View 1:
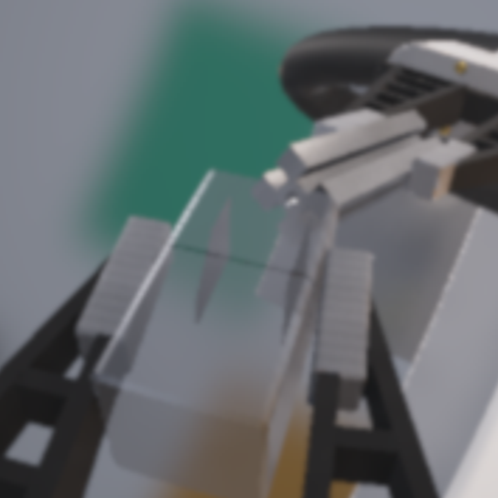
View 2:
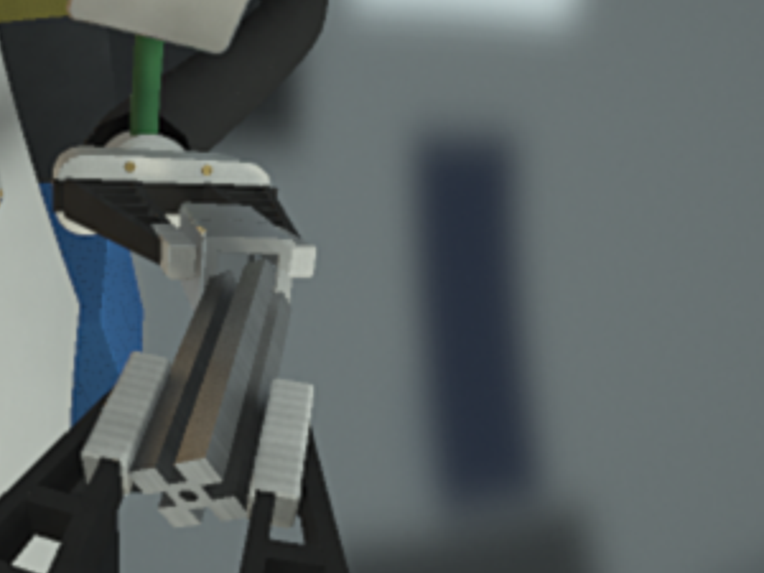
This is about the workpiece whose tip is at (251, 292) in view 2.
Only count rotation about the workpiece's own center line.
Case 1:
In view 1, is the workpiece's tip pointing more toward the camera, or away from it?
toward
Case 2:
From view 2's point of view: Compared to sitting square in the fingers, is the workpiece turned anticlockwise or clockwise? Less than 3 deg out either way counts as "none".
anticlockwise
